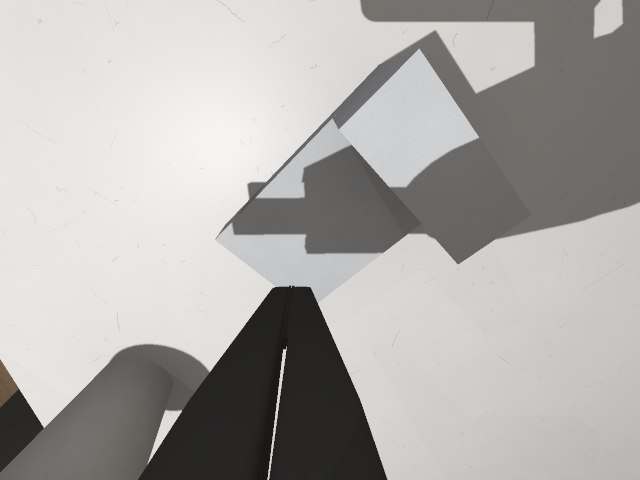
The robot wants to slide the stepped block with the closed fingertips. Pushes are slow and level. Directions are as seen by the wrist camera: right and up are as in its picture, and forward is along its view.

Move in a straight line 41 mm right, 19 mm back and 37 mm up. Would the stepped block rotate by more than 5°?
No.
